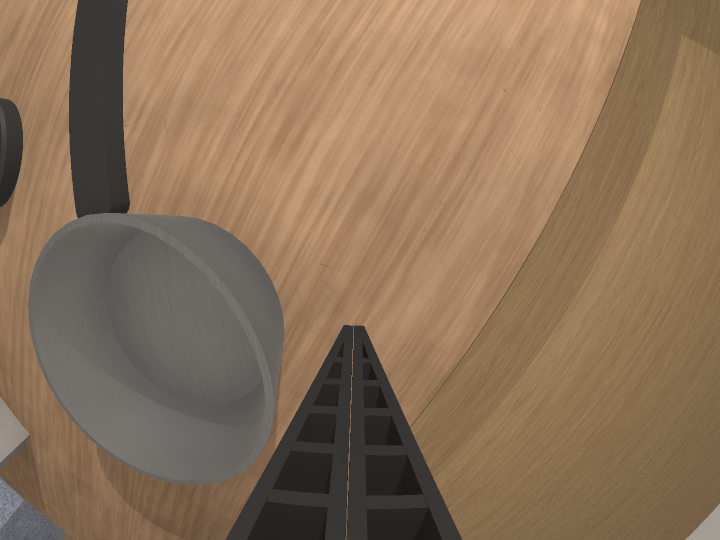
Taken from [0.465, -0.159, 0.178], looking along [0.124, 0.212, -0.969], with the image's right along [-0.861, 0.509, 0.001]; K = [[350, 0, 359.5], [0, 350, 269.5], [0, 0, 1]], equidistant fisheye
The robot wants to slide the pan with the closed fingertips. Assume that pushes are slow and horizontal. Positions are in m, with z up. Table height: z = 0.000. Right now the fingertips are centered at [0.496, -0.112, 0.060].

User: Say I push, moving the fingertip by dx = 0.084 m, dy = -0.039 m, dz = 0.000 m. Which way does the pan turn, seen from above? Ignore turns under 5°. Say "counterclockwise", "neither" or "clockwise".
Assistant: neither
